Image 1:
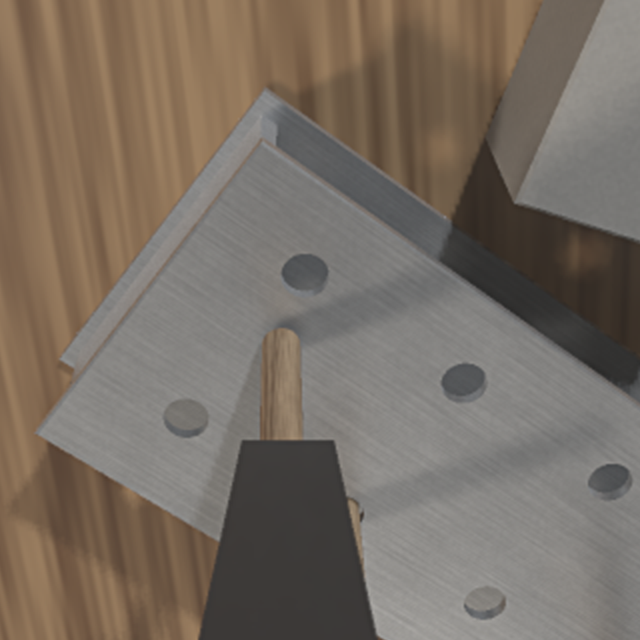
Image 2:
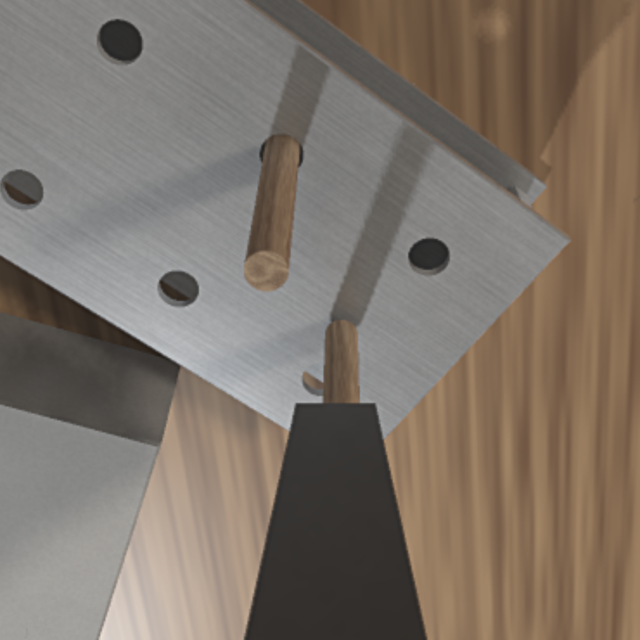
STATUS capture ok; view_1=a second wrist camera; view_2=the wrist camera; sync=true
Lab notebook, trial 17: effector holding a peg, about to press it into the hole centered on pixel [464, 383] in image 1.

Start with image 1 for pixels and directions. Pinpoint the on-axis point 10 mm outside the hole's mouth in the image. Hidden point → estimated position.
(472,417)
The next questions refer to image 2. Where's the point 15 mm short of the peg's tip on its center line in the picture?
(341,377)
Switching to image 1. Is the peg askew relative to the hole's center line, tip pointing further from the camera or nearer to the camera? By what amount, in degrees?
2° nearer
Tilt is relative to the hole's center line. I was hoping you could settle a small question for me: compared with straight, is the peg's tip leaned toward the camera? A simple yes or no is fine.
Yes
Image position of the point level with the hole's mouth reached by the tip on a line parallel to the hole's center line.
(281,338)
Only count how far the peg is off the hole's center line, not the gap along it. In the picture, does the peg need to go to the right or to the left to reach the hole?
It needs to go to the right.
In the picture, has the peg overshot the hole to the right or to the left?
It has overshot to the left.
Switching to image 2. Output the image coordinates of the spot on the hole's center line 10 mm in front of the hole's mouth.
(170,316)
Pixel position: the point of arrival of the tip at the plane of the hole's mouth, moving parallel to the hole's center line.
(341,328)
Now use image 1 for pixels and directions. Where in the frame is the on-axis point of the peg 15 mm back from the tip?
(281,399)
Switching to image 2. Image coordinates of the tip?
(341,334)
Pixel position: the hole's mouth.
(178,289)
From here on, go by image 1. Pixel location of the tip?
(281,344)
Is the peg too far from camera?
No
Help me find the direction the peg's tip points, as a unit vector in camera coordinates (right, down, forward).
[-0.01, -0.47, 0.88]
